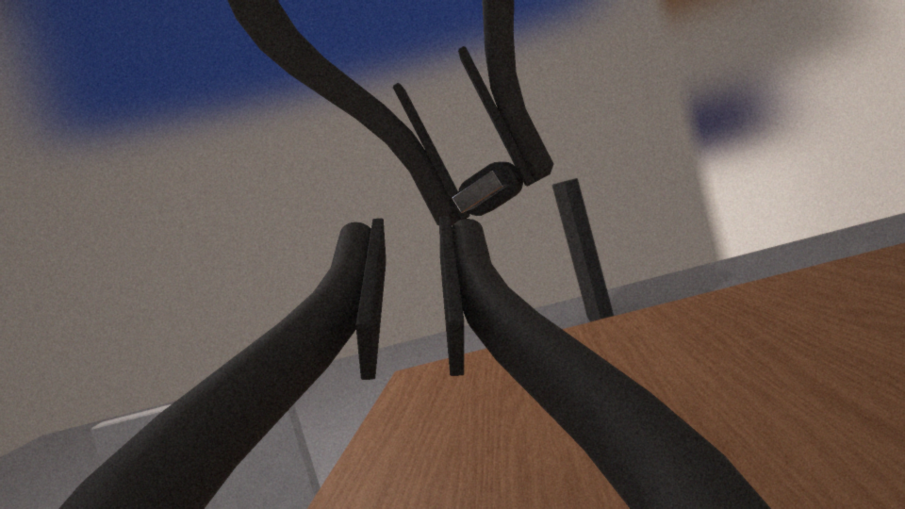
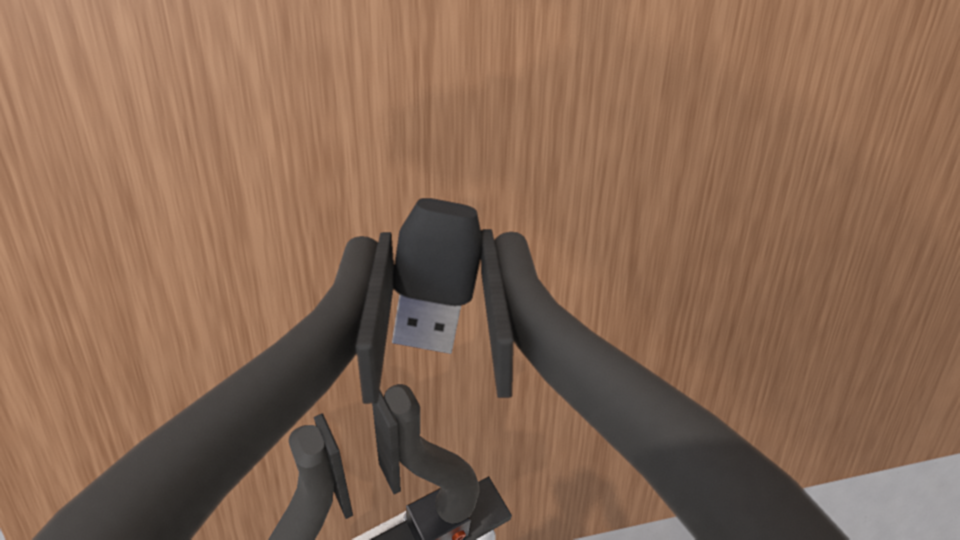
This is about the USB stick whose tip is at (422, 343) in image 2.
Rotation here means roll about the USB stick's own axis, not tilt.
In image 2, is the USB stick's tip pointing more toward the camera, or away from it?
Away

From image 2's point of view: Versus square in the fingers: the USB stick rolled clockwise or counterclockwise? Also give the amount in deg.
5.1° clockwise

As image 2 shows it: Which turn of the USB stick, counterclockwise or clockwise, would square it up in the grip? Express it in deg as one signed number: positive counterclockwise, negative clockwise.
5.1

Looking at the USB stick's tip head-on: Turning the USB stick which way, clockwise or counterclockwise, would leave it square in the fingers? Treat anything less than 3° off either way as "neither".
Clockwise

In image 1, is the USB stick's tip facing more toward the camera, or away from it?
Toward

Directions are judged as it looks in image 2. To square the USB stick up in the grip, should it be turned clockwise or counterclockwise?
Counterclockwise
